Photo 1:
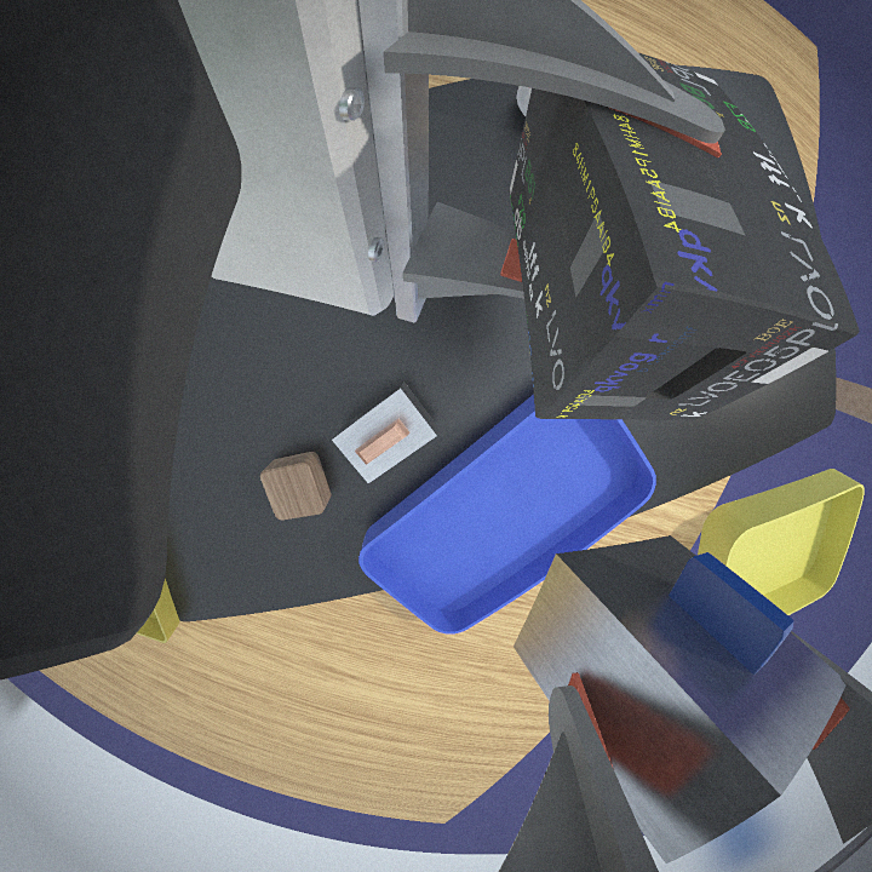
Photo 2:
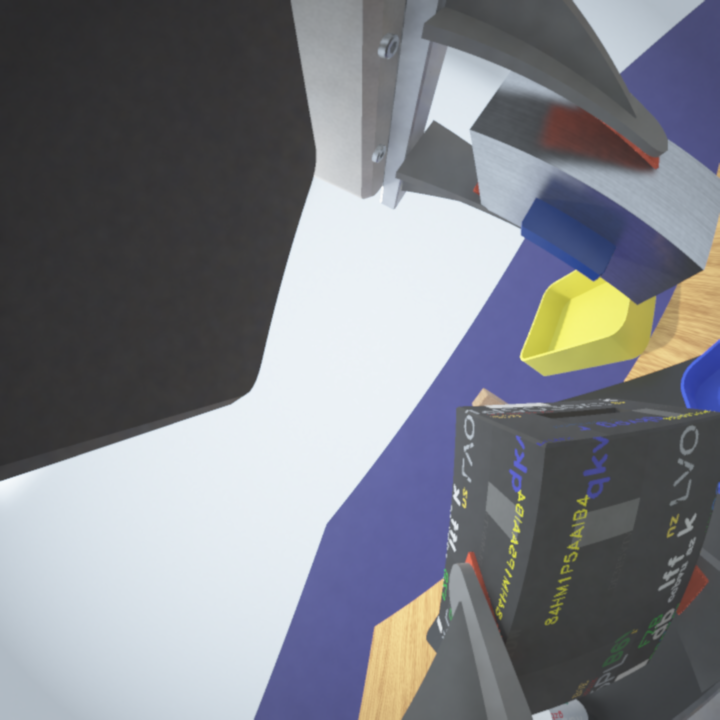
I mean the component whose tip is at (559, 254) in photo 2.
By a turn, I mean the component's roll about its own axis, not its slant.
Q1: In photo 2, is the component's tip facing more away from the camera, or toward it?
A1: Toward
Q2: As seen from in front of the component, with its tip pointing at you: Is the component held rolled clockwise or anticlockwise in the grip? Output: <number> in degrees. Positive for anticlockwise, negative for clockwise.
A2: 20
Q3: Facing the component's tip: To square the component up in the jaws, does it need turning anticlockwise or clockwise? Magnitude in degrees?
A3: Clockwise, 20°
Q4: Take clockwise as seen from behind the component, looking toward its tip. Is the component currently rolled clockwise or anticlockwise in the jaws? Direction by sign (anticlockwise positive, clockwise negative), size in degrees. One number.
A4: -20
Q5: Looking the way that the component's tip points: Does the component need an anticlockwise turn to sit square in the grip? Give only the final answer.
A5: Yes
